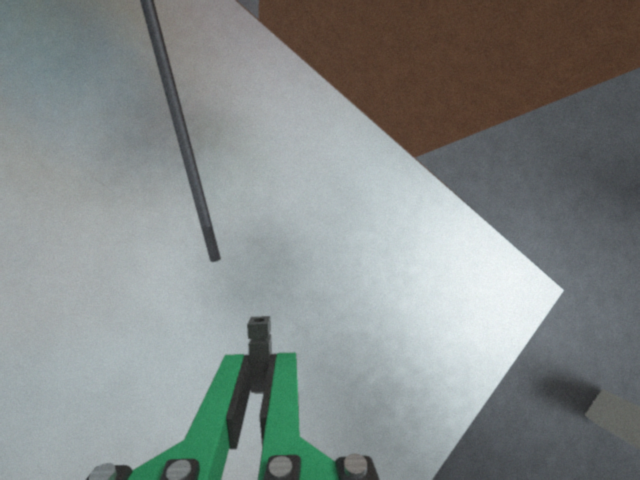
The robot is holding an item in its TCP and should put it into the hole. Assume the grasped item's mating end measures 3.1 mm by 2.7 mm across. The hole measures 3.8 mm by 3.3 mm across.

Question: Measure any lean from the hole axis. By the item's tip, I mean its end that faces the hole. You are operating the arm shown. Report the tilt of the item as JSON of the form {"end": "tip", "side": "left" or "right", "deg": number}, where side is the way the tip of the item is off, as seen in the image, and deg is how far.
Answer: {"end": "tip", "side": "right", "deg": 10}
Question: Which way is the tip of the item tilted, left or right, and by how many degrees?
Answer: Right, 10 degrees
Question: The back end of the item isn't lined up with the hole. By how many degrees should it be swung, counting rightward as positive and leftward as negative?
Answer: +10°
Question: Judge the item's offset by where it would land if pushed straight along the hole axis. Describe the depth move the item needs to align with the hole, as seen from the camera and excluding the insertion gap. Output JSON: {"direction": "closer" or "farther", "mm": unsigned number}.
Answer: {"direction": "farther", "mm": 7}
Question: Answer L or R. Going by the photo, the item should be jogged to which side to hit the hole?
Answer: R
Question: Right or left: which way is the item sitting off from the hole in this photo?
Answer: left
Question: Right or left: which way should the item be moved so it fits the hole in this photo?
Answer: right
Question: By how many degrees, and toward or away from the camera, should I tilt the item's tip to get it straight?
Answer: 4 degrees, toward the camera.
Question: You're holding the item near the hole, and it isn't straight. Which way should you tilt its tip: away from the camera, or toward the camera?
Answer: toward
